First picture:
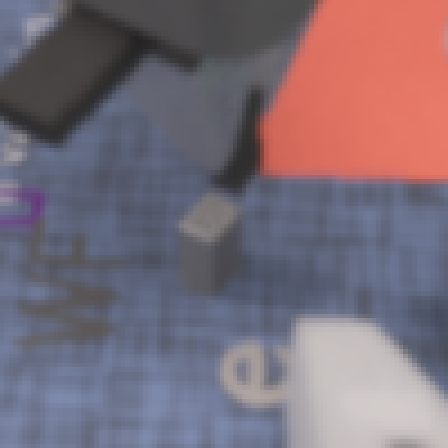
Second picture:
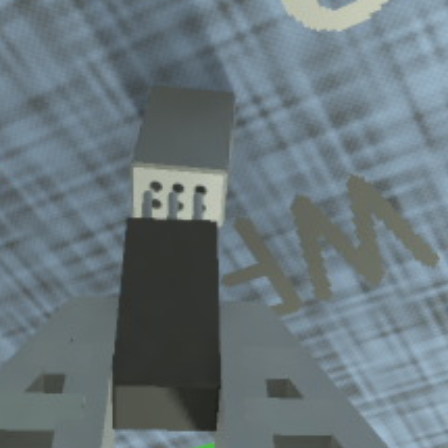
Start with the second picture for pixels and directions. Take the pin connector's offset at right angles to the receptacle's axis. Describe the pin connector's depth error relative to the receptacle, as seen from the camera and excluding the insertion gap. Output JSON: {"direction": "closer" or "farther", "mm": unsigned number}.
{"direction": "closer", "mm": 6.2}
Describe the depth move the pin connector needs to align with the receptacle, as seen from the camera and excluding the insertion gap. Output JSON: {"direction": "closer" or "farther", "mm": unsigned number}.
{"direction": "farther", "mm": 6.2}
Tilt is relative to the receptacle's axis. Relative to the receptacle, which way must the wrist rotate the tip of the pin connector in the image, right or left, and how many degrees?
Right, 5 degrees
